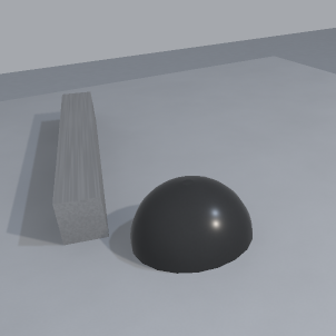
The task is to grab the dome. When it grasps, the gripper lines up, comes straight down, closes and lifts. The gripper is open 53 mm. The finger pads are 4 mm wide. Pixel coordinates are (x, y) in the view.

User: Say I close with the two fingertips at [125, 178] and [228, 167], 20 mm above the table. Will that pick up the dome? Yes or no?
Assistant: No
